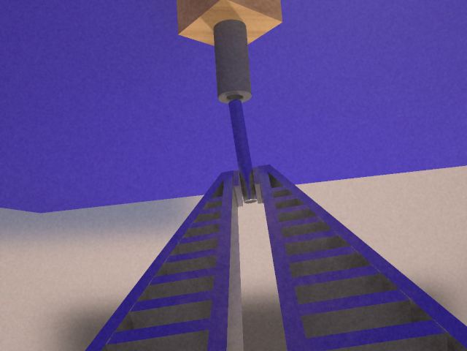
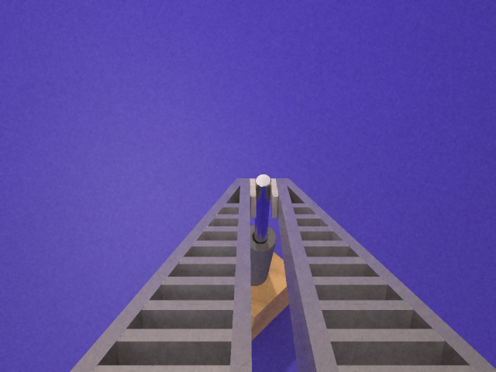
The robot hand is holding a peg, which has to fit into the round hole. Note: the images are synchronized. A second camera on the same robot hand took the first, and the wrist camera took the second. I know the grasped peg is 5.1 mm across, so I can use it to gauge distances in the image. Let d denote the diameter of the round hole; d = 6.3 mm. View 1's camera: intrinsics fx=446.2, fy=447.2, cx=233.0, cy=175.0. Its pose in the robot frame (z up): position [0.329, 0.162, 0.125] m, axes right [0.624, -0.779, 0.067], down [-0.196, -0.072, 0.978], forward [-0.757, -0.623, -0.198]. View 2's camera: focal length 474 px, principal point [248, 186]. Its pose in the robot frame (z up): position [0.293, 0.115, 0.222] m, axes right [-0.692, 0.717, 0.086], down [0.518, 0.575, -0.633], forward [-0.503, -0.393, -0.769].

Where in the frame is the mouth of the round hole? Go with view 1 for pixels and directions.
[234, 98]
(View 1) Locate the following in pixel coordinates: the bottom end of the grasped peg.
[234, 102]
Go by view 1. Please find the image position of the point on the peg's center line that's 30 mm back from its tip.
[246, 175]
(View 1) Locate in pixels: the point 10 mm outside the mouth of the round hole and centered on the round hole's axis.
[236, 122]
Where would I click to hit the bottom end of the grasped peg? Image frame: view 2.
[260, 236]
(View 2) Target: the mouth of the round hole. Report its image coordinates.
[260, 236]
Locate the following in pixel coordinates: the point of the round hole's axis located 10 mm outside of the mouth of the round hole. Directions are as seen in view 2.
[262, 222]
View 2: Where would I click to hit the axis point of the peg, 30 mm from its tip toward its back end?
[262, 196]
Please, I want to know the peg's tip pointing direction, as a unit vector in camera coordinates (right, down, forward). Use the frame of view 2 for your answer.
[0.00, 0.56, 0.83]
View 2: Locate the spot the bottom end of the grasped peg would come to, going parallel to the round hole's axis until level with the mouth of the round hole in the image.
[260, 240]
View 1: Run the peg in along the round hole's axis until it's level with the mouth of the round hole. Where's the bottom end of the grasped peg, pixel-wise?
[234, 96]
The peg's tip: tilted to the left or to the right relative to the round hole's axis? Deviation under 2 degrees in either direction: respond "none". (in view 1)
Left
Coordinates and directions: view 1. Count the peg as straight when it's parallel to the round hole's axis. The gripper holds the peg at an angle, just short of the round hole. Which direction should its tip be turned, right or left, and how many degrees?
Right, 5 degrees
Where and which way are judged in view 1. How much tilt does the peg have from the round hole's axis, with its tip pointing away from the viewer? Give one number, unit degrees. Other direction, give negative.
6
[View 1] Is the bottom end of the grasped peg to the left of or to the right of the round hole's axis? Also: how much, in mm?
Left, 0.1 mm
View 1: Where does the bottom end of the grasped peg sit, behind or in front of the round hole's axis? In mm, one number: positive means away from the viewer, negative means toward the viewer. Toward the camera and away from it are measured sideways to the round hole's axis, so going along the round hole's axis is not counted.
-1.6
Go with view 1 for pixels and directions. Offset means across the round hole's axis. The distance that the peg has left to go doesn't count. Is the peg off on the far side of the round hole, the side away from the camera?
No
